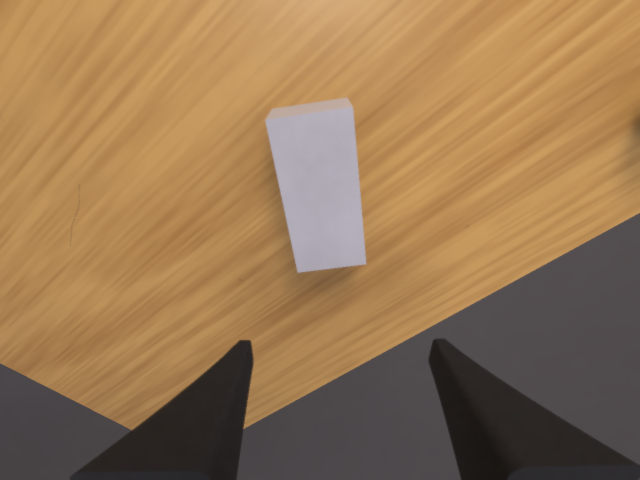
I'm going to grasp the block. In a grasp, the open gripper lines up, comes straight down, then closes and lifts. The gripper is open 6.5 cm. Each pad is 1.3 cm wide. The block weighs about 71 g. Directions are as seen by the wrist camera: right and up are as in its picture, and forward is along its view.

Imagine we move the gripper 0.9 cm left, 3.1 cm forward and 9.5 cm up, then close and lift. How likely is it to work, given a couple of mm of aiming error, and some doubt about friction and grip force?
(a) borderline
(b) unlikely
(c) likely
c
